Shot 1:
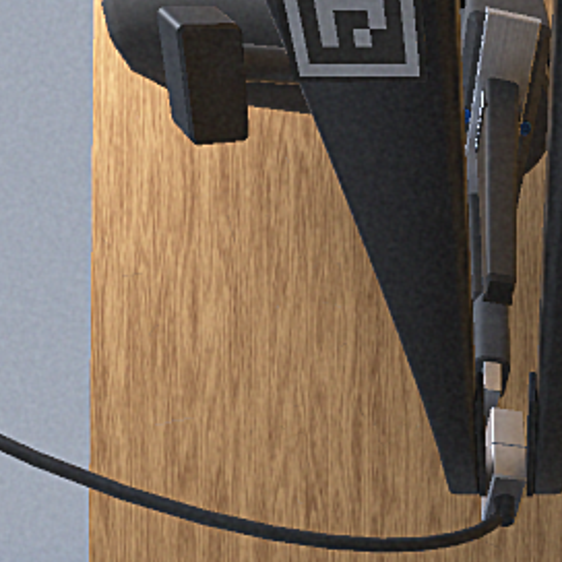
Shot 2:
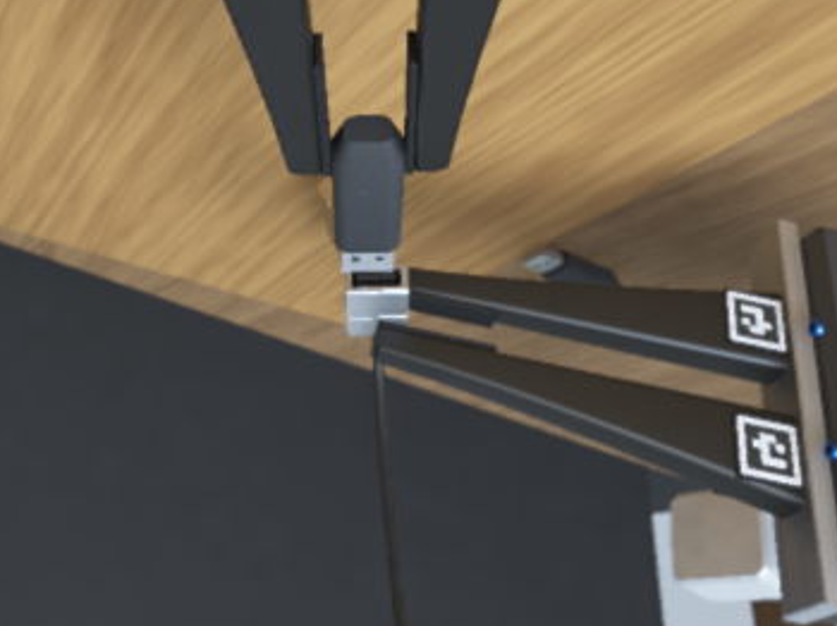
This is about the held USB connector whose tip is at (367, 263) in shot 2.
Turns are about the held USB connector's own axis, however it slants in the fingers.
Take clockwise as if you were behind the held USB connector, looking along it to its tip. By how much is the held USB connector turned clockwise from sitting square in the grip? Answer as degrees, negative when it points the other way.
0
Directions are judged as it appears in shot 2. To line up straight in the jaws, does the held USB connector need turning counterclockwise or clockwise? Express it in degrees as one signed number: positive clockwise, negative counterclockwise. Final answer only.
0
